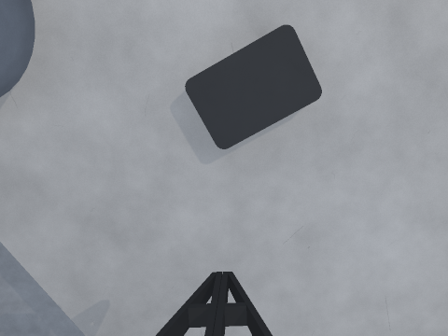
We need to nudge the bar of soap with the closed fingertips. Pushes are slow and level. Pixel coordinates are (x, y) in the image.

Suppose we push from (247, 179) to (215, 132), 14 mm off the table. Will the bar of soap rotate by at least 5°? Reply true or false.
true
